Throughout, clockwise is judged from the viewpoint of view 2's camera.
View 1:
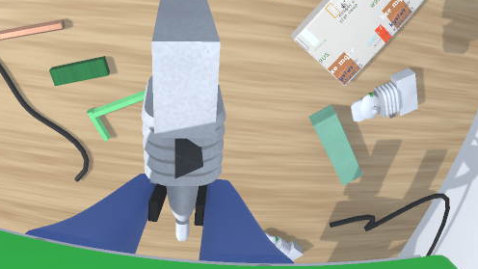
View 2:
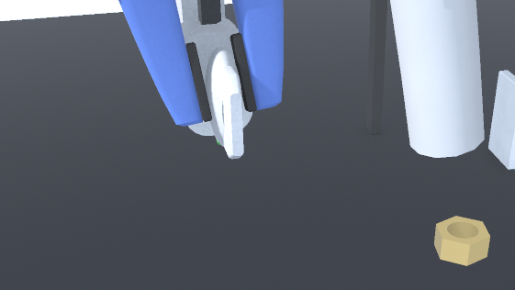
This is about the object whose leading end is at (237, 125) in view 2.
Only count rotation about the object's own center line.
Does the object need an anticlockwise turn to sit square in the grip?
yes
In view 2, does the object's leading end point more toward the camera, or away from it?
toward
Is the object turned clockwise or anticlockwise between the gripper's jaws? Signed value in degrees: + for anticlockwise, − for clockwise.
-7
